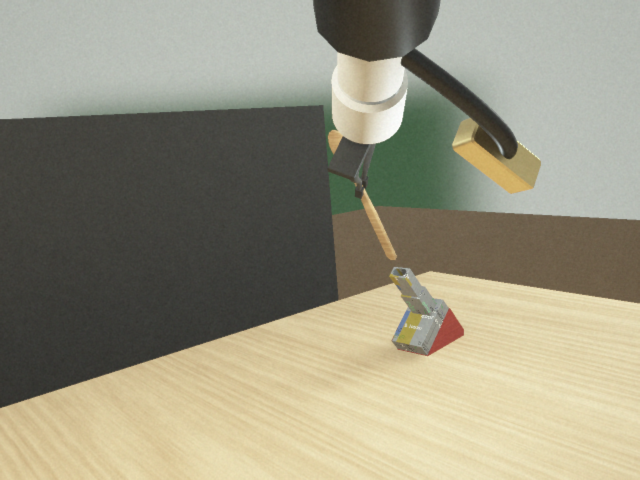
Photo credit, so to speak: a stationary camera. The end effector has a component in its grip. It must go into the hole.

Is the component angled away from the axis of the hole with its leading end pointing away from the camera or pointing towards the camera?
Towards
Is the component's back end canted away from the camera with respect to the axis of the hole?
Yes
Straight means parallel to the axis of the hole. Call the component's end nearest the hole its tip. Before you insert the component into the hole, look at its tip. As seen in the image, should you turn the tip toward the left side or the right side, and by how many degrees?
The right side, 8 degrees
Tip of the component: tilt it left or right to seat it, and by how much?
Right by 8°
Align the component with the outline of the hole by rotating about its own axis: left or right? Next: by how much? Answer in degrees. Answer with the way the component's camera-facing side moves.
Hard to tell from this view: somewhere between 15 degrees left and 16 degrees right. I'd look again from closer, or from another side.
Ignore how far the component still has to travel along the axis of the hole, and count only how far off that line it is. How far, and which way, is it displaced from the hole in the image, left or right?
2.5 mm right
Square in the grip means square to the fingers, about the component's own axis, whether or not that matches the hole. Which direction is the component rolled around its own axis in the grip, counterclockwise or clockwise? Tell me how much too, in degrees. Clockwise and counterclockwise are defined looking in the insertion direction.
Can't tell exactly from this view: somewhere between 19 degrees clockwise and 12 degrees counterclockwise. I'd look again from closer, or from another side.
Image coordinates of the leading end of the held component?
(393, 259)
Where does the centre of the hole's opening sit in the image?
(399, 272)
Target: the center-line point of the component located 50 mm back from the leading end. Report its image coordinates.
(376, 222)
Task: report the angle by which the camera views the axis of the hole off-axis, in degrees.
47 degrees
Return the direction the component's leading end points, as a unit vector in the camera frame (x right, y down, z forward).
[0.41, 0.76, 0.50]
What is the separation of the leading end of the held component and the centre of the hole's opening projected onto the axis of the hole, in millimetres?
20.8 mm
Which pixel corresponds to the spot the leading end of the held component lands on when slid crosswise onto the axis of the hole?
(391, 260)
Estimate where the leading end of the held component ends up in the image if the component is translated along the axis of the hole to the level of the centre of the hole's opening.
(401, 270)
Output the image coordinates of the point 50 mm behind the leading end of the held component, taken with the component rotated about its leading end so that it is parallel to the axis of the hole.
(372, 229)
